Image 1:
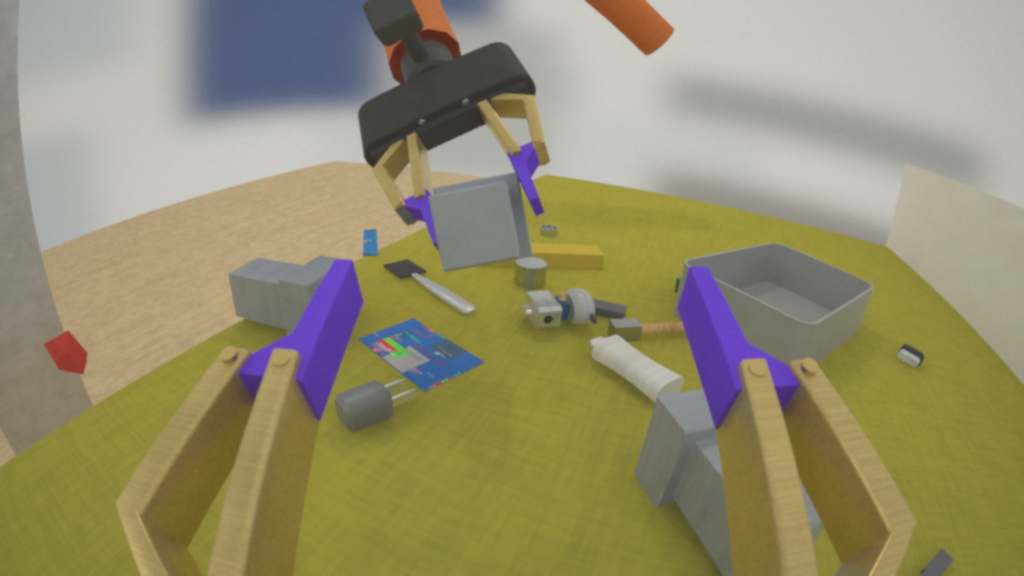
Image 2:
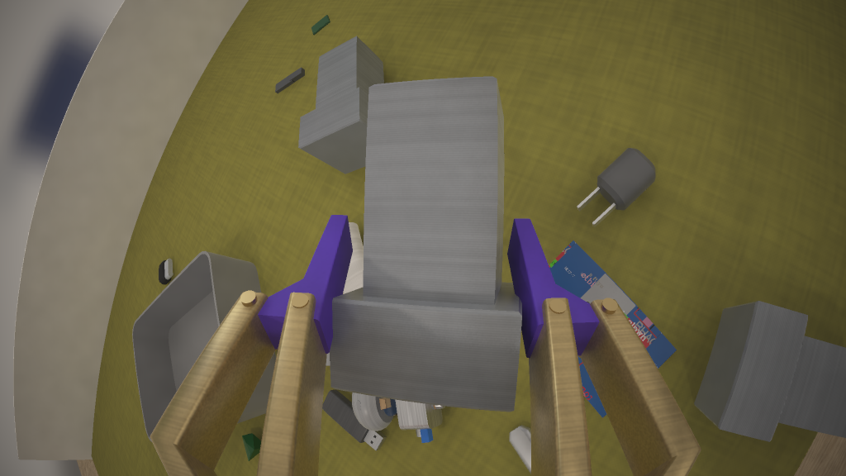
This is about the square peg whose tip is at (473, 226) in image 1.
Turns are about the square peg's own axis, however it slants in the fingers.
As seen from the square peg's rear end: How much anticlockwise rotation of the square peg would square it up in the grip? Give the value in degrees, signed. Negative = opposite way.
-13
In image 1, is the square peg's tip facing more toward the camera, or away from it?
toward
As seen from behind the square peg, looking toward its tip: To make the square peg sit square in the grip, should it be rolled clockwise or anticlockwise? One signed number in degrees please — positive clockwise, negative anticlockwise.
13
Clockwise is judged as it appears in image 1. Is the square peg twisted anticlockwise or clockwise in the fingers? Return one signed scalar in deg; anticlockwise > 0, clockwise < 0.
-13
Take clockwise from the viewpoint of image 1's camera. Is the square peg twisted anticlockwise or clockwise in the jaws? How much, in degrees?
clockwise, 13 degrees
